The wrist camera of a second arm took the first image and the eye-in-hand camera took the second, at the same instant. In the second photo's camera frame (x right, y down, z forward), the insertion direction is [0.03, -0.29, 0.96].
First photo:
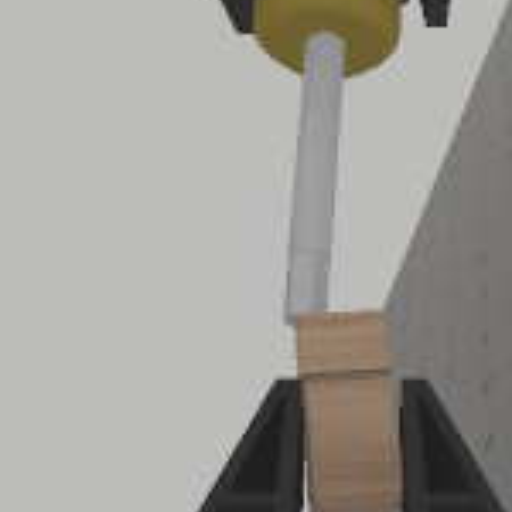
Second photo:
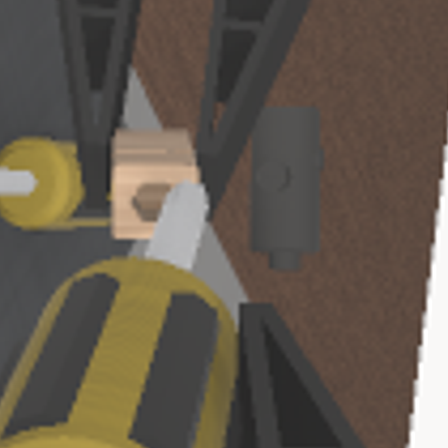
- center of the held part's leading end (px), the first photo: (304, 323)
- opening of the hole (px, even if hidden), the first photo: (338, 327)
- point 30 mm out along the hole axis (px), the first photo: (319, 134)
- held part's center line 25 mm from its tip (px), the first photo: (316, 170)
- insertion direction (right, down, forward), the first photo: [0.09, 0.93, -0.34]
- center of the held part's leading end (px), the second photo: (188, 199)
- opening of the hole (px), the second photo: (154, 202)
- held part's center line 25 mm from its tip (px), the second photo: (166, 265)
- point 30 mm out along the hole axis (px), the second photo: (161, 263)
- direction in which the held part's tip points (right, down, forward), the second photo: [0.18, -0.38, 0.91]
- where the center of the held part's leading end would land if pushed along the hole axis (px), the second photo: (188, 198)
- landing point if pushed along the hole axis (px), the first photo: (304, 327)
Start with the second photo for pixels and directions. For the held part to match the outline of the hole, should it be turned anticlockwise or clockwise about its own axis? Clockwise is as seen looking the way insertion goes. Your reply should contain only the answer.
anticlockwise
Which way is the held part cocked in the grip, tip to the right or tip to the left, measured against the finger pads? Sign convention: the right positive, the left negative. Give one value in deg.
9
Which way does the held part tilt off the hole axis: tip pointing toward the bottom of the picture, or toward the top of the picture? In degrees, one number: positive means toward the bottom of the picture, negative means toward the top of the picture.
-5
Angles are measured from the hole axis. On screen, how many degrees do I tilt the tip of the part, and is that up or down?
5°, down
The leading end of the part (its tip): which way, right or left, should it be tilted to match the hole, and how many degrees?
Left, 9°
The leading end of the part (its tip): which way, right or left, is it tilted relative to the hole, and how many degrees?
Right, 9°
